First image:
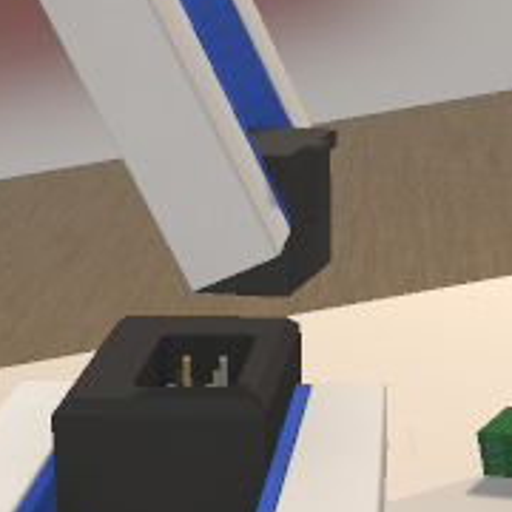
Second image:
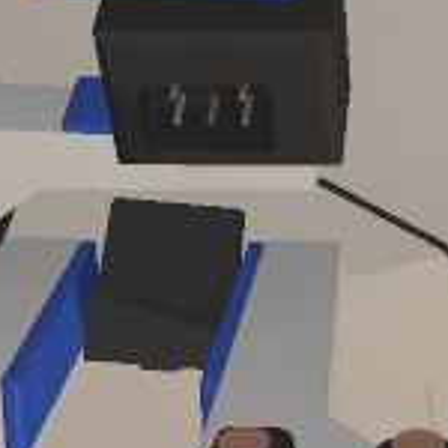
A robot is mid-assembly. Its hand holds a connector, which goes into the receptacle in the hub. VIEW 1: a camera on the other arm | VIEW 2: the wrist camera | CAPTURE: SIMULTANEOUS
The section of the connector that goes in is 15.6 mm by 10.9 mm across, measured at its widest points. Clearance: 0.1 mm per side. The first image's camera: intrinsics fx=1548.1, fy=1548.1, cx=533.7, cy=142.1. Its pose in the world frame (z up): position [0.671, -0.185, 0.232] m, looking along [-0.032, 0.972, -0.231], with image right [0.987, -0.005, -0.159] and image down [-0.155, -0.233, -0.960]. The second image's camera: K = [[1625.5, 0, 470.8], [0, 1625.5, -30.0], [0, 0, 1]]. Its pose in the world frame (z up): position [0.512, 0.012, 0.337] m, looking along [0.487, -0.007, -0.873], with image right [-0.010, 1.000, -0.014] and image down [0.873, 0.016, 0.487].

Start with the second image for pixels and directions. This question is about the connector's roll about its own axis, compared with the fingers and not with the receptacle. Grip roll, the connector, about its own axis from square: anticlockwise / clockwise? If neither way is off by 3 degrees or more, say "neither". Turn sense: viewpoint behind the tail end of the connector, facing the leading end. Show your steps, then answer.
Across its leading end, its midline runs from (109, 226) to (241, 238)
Square in the fingers, that would run from (110, 234) to (241, 230)
So it's rolled about 11° clockwise
So: Clockwise

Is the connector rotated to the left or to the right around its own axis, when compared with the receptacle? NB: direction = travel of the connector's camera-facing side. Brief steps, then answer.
Across its leading end, its midline runs from (109, 226) to (241, 238)
Matched to the receptacle, that would run from (110, 234) to (241, 230)
So it's rolled about 11° to the right
So: Right

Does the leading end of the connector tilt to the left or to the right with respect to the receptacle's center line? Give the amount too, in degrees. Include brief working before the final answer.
Leading end at (176, 232)
10 mm back along its center line: (167, 298)
If it were straight, that would be at (162, 298)
The difference has a component of 5.2 px to the right
At about 8.85 px/mm, that's 5.2 / 8.85 = 0.6 mm
Its tail end leans asin(0.6 / 10) = 3° that way, so its leading end points to the left
So: Left, 3 degrees

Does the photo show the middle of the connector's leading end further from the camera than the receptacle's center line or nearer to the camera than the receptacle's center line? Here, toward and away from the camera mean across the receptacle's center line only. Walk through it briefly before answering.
The second image: leading end at (176, 232), receptacle at (207, 118)
The first image: leading end at (264, 277), receptacle at (197, 359)
Let g be the gap along the axis, d the offset away from the second image's camera, and s the offset to the right in the second image
s ≈ -0.9 mm
In the second image it looks 13.9 mm out along the axis: 0.71 g + 0.71 d = 13.9
In the first image it looks 8.4 mm out along the axis: 0.93 g - 0.16 d + 0.32 s = 8.4
Solving: g = 10.8 mm, d = 8.7 mm
So: Further
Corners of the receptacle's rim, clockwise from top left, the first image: (162, 334), (258, 334), (234, 387), (130, 386)
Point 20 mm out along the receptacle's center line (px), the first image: (190, 188)
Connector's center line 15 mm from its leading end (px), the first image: (261, 141)
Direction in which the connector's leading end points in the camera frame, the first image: [-0.01, 0.98, 0.17]
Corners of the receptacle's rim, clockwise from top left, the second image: (136, 84), (269, 85), (276, 152), (147, 150)
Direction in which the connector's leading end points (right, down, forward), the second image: [-0.04, -0.63, 0.78]
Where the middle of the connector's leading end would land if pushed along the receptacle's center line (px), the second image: (189, 166)
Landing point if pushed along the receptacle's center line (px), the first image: (267, 370)

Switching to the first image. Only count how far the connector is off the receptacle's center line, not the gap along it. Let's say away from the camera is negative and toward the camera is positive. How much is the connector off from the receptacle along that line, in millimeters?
+4.6 mm

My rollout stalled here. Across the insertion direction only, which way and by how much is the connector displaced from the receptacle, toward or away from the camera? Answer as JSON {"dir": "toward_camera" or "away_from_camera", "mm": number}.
{"dir": "toward_camera", "mm": 4.6}

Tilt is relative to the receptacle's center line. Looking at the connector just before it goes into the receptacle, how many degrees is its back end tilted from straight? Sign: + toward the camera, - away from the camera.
-3°

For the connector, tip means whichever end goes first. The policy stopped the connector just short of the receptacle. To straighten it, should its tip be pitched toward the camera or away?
Its tip should be pitched away from the camera.
